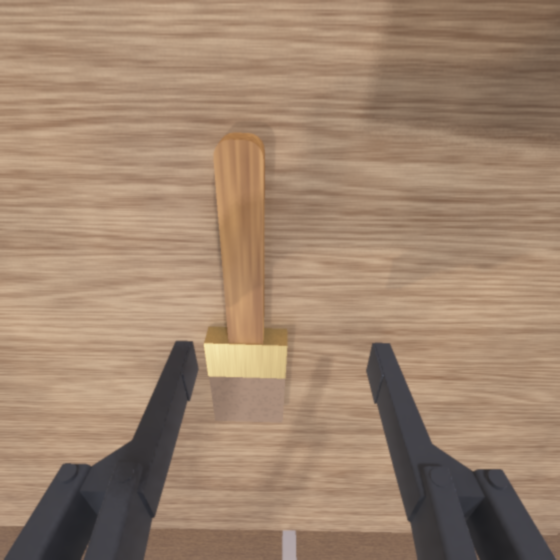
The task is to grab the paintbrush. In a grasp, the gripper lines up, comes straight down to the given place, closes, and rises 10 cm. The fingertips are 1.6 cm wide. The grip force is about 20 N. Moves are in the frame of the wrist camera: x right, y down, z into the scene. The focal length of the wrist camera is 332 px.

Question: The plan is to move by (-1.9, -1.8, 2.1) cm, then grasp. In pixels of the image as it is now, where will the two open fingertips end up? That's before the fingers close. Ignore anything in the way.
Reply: (166, 307) and (315, 309)

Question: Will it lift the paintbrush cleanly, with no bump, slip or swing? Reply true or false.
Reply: false
